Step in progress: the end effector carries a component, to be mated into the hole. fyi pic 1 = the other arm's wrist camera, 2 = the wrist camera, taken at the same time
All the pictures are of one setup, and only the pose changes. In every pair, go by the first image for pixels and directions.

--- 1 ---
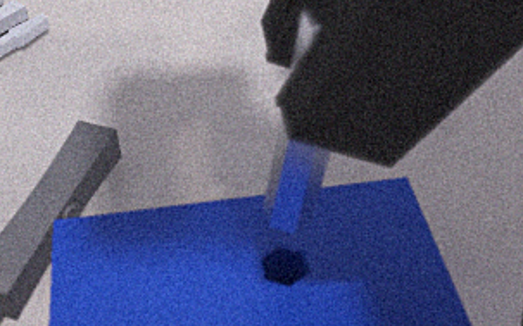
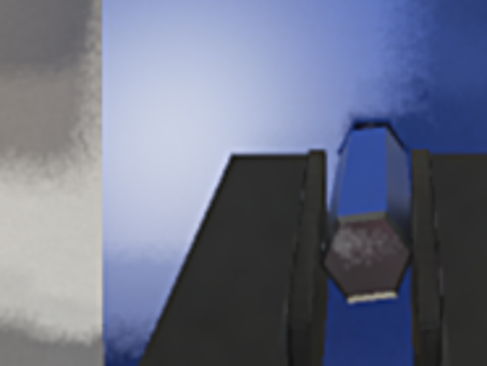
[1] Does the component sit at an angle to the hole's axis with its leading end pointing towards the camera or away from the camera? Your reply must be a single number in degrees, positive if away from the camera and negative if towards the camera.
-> -1.7

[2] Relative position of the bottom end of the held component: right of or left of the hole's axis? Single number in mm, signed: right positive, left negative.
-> 0.0

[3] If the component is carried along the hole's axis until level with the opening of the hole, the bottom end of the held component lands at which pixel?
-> x=284, y=264

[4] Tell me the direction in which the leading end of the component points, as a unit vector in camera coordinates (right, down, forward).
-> [-0.11, 0.75, 0.66]

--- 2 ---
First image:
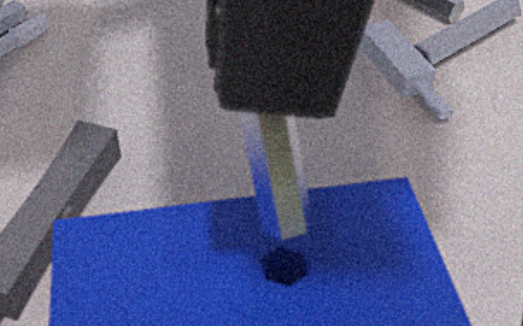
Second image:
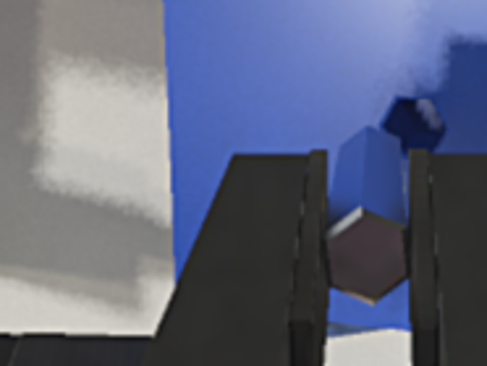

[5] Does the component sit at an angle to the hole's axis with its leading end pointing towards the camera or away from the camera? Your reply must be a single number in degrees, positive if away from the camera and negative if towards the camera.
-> -15.2

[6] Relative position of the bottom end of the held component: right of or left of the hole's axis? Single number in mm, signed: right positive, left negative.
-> 0.3

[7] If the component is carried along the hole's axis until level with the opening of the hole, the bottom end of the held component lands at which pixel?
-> x=285, y=272

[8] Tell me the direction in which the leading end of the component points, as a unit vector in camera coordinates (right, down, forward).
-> [0.19, 0.88, 0.43]

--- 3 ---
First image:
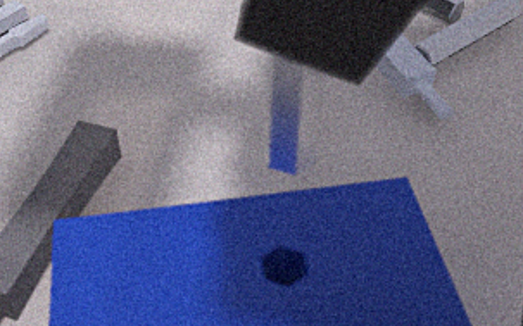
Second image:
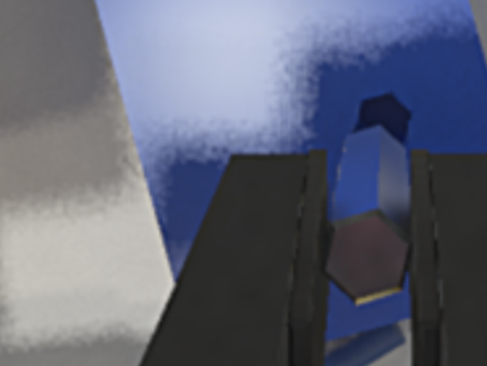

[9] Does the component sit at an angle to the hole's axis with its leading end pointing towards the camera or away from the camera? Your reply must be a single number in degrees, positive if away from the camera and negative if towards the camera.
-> -2.6

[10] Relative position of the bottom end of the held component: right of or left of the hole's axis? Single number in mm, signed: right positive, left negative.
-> 0.0

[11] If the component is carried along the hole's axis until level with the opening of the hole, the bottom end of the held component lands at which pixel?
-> x=284, y=264

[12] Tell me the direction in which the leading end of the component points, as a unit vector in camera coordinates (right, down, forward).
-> [0.00, 0.77, 0.64]

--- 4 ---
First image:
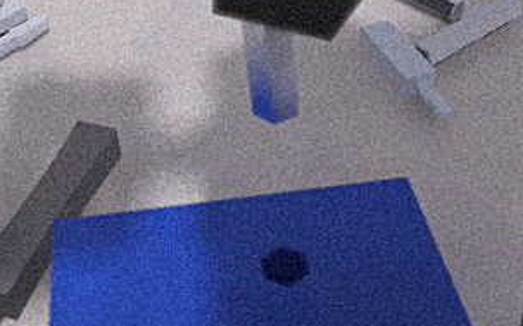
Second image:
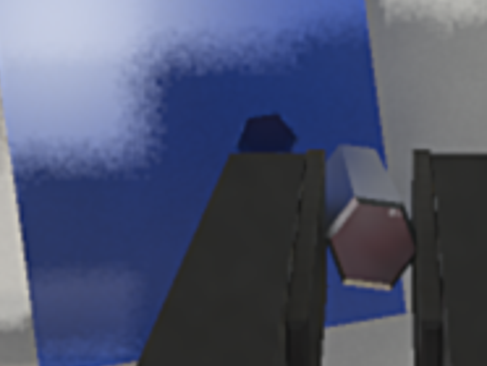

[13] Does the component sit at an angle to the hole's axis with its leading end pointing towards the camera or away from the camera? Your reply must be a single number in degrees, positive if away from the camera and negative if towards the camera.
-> 2.5

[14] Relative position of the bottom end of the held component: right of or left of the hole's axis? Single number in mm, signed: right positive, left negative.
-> -2.0

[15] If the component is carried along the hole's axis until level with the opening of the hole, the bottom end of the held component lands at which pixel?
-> x=273, y=219

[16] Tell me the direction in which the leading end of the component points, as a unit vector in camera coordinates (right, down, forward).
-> [0.11, 0.71, 0.70]

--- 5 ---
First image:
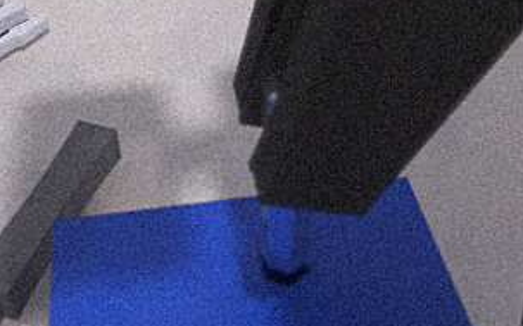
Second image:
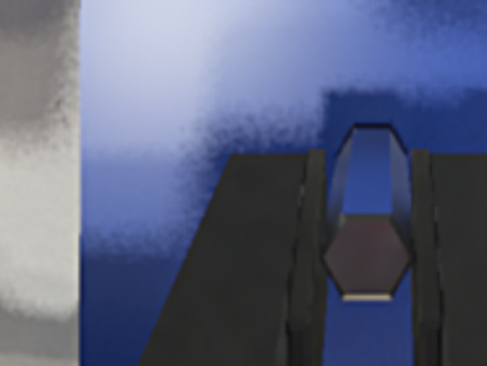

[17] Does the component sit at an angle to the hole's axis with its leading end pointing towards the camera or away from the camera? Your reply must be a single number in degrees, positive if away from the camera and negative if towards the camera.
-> 0.0

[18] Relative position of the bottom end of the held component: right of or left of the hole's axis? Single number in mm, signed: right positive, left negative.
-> 0.0

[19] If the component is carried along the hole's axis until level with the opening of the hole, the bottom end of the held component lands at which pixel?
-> x=284, y=264

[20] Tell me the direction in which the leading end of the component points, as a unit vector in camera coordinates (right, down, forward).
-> [0.02, 0.74, 0.67]

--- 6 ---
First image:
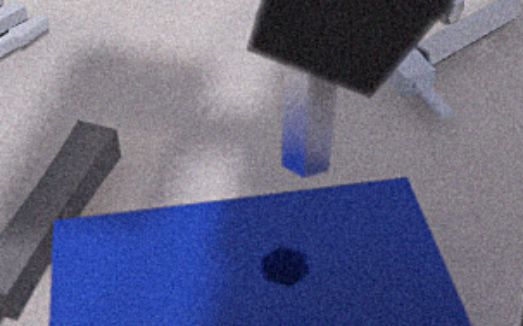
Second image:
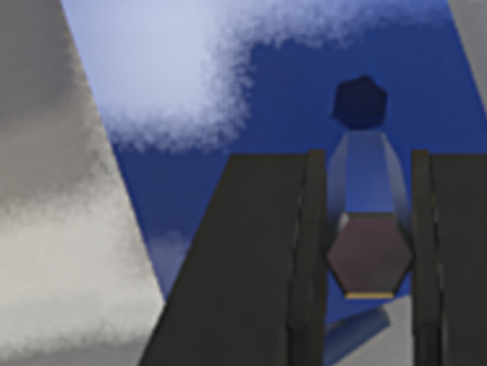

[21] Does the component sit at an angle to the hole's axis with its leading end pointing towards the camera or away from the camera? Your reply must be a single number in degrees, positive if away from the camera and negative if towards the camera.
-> -1.2

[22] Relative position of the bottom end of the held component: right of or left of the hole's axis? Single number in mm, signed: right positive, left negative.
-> 2.4

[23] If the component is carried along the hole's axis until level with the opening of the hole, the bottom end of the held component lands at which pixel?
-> x=299, y=263

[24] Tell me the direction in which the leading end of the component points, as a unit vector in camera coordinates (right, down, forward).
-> [0.03, 0.75, 0.66]
